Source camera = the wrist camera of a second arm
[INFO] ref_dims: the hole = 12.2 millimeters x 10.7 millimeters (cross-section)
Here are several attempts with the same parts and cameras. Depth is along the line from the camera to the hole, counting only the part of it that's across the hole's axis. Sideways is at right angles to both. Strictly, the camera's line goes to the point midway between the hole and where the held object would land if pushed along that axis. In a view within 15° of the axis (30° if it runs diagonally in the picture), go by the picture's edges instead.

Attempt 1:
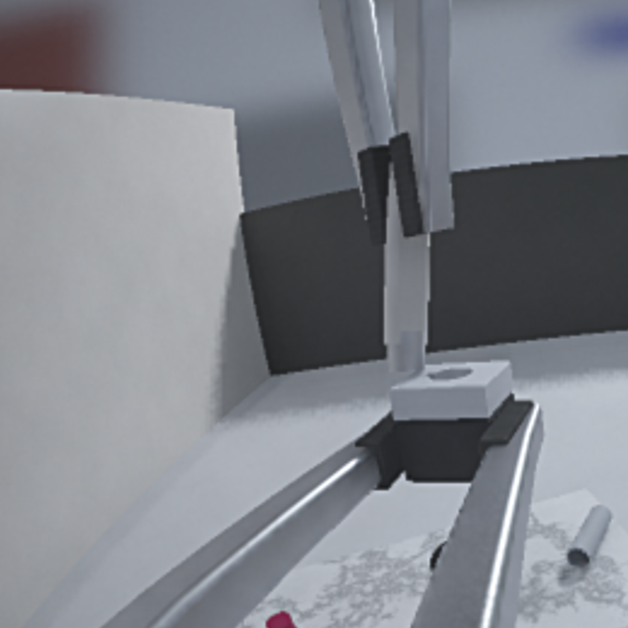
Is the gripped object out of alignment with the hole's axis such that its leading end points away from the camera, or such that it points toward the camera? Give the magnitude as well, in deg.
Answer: toward, 11°
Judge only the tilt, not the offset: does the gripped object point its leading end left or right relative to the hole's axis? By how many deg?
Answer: left, 7°
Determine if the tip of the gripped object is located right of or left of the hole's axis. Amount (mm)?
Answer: left, 11 mm
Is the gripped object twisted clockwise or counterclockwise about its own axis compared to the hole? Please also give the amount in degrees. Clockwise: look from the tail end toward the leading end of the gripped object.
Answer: clockwise, 29°

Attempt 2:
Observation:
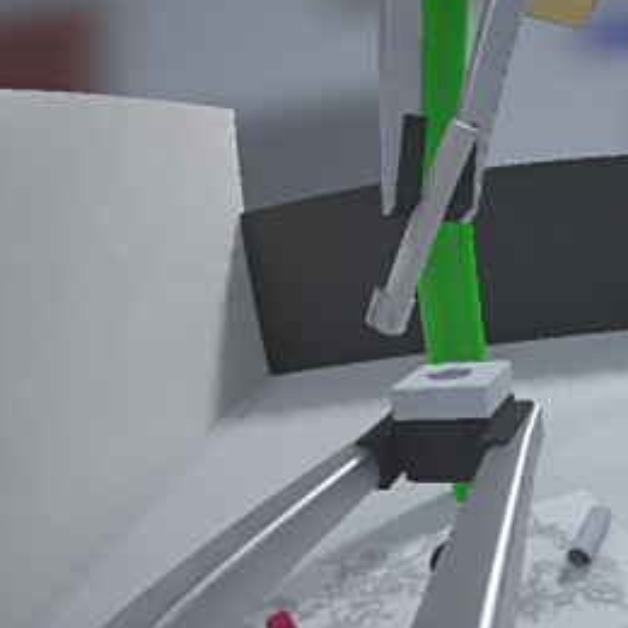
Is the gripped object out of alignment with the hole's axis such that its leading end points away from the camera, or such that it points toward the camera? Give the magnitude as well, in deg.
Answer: away, 16°
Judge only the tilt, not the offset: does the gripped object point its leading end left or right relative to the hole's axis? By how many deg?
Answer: left, 25°
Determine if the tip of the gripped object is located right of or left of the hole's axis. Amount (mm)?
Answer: left, 14 mm

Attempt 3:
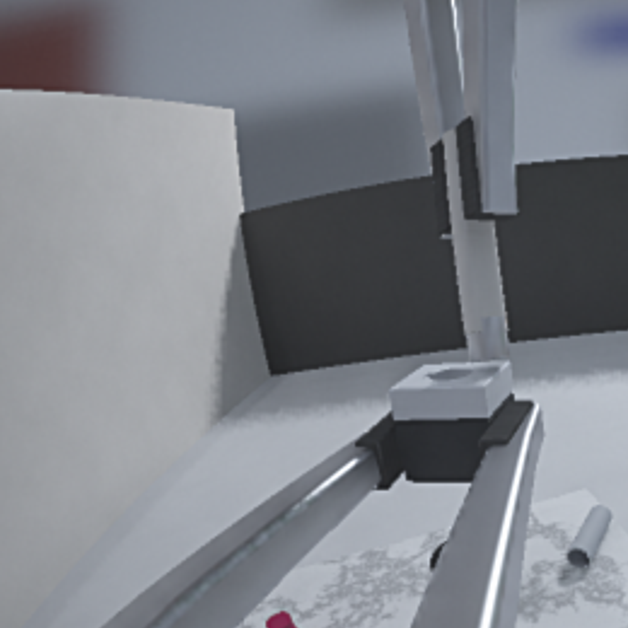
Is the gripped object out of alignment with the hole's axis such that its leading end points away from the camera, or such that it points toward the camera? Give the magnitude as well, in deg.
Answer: toward, 16°
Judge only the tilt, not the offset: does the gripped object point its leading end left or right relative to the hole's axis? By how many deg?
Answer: right, 2°
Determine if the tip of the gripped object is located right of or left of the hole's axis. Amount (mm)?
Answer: right, 10 mm
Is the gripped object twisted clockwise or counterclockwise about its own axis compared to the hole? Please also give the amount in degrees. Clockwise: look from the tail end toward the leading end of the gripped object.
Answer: clockwise, 28°

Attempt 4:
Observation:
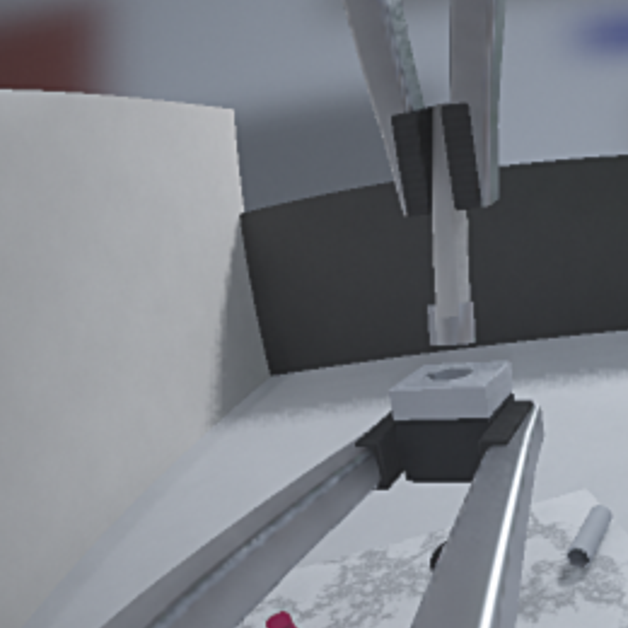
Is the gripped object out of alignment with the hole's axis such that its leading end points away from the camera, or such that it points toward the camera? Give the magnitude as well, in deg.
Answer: toward, 9°
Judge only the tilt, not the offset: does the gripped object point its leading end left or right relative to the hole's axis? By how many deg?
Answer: left, 3°
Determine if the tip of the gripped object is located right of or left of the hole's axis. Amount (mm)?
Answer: right, 2 mm
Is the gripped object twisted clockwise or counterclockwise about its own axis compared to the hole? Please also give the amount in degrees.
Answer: 0°

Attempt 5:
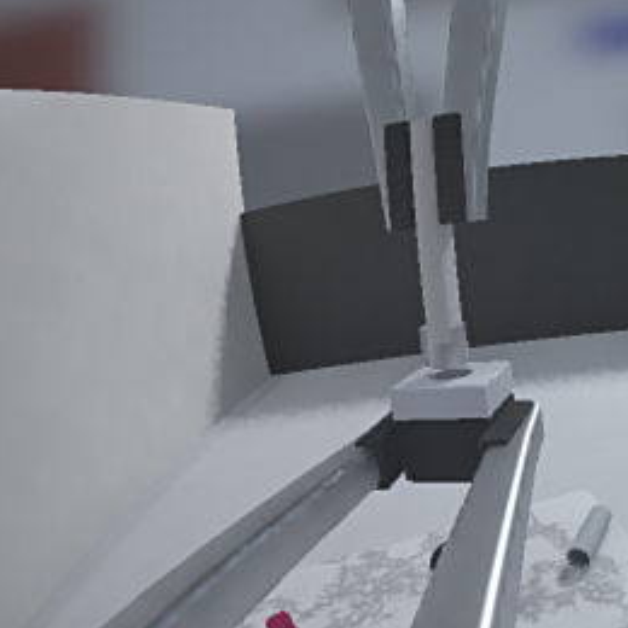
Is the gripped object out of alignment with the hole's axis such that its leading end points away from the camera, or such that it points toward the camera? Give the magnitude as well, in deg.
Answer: 0°
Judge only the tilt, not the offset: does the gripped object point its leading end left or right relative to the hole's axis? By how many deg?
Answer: 0°
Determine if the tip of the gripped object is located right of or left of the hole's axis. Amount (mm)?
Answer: 0 mm
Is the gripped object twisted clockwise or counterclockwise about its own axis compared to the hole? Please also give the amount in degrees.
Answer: 0°
